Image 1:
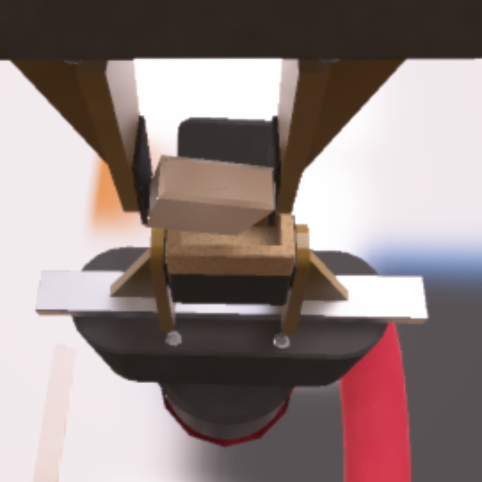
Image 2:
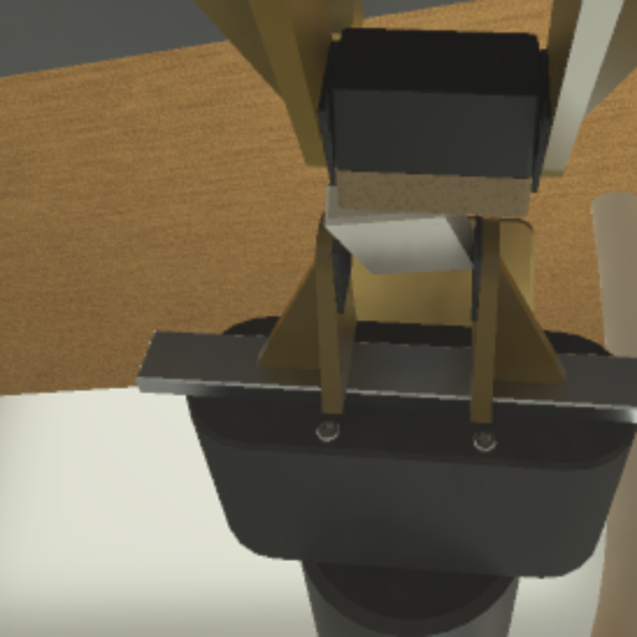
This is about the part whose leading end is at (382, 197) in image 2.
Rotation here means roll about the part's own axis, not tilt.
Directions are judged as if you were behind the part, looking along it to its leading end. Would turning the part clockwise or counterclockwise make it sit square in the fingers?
Counterclockwise
